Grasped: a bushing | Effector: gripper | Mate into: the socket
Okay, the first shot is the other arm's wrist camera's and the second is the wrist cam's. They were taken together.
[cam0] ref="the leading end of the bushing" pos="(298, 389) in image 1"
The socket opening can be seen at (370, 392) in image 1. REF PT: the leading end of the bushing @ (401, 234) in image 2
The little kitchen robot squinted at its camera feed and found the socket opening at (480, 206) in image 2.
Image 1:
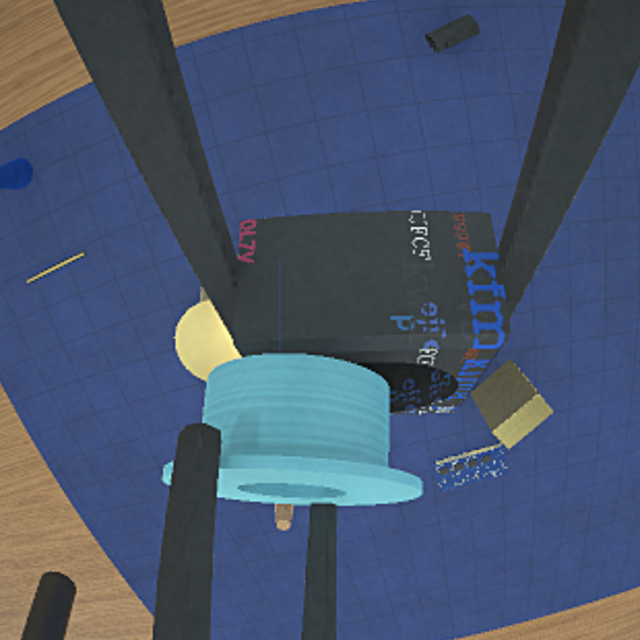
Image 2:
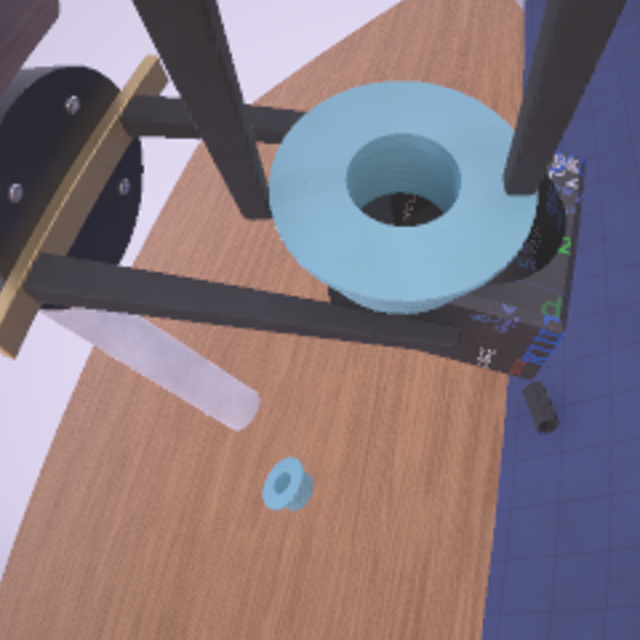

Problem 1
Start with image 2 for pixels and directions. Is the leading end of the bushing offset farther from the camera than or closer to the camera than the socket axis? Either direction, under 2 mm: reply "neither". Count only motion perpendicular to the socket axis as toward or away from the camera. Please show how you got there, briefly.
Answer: Image 2: leading end at (401, 234), socket at (480, 206)
Image 1: leading end at (298, 389), socket at (370, 392)
Let g be the gap along the axis, d the offset away from image 2's camera, and s the offset to the right in image 2
s ≈ -15.6 mm
In image 2 it looks -10.5 mm out along the axis: 0.61 g + 0.79 d + 0.07 s = -10.5
In image 1 it looks -1.4 mm out along the axis: 0.96 g + 0.29 s = -1.4
Solving: g = 3.3 mm, d = -14.4 mm
Final answer: Closer
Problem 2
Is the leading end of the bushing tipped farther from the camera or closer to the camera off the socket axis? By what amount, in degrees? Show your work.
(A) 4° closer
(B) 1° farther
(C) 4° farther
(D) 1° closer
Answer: If it were straight, the bushing would be seen about 34° from end-on
It's seen about 30° from end-on
Its back end leans 34 - 30 = 4° closer to the camera, so its leading end points farther from the camera
Final answer: C
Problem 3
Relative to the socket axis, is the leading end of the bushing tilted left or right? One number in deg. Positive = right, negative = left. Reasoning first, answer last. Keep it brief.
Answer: Leading end at (401, 234)
20 mm back along its center line: (403, 179)
If it were straight, that would be at (409, 175)
The difference has a component of 4.2 px left
At about 5.39 px/mm, that's 4.2 / 5.39 = 0.8 mm
Its back end leans asin(0.8 / 20) = 2° that way, so its leading end points right
Final answer: 2
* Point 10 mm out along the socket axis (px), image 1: (372, 434)
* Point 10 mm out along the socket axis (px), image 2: (488, 179)
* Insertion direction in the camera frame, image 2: [-0.07, 0.40, 0.91]
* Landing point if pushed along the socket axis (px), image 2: (400, 242)
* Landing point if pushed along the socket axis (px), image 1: (298, 374)
